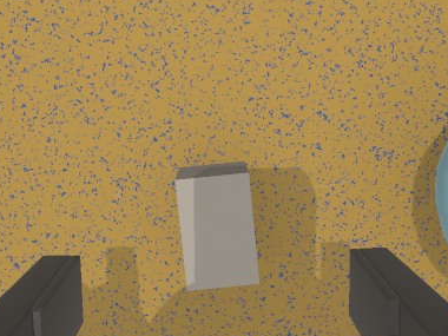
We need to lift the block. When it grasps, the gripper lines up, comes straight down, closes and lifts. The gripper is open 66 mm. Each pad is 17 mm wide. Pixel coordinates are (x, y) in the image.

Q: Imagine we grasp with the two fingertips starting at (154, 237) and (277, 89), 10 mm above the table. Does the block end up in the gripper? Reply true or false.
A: false
